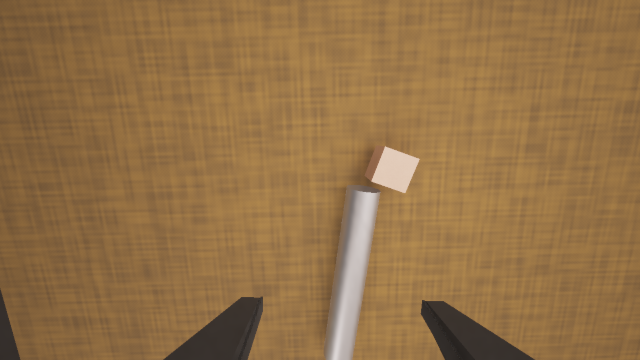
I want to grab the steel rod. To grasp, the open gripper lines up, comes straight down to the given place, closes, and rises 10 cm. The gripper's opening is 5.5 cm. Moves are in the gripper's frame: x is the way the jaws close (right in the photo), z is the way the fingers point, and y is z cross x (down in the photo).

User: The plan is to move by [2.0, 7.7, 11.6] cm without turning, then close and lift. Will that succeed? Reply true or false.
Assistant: false

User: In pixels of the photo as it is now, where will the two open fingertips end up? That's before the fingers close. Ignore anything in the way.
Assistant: [317, 292] and [379, 293]

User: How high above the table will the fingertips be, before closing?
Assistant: 2.6 cm

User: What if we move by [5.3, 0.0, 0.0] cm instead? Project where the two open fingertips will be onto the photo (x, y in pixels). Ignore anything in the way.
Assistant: [414, 306] and [570, 309]

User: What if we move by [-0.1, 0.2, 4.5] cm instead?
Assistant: [280, 249] and [383, 252]
